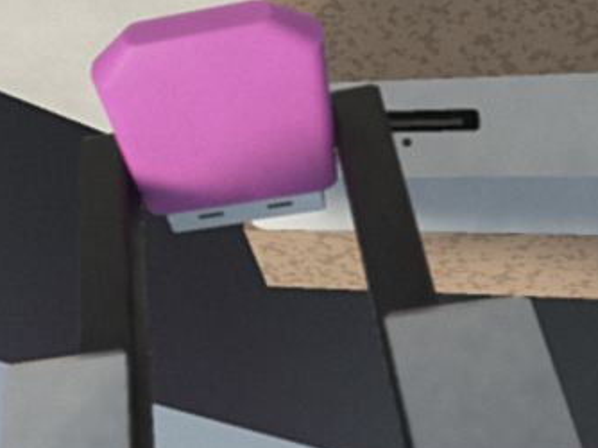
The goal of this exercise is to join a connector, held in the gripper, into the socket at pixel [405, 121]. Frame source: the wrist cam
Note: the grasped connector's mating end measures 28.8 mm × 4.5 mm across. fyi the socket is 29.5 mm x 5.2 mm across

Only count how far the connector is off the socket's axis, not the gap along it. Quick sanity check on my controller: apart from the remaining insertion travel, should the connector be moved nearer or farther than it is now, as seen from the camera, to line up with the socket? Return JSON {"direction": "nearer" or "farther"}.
{"direction": "farther"}

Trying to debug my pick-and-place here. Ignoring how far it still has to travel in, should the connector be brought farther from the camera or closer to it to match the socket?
Farther

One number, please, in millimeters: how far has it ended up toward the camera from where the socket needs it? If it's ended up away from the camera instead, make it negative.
+25.8 mm

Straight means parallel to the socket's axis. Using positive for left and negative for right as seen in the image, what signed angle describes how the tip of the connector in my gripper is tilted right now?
2°

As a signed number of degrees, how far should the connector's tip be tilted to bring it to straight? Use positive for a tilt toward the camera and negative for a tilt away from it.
-6°

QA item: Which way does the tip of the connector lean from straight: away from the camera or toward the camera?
The tip leans 6° toward the camera.

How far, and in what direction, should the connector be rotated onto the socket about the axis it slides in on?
11 degrees clockwise

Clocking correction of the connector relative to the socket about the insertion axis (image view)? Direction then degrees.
CW 11 deg

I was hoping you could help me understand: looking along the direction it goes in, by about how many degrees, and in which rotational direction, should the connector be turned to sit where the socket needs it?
11° clockwise

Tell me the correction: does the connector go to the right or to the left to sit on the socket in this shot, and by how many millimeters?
To the right, 33.9 millimeters

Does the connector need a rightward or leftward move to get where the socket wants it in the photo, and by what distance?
Rightward, 33.9 mm

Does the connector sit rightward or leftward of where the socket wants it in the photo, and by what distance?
Leftward, 33.9 mm
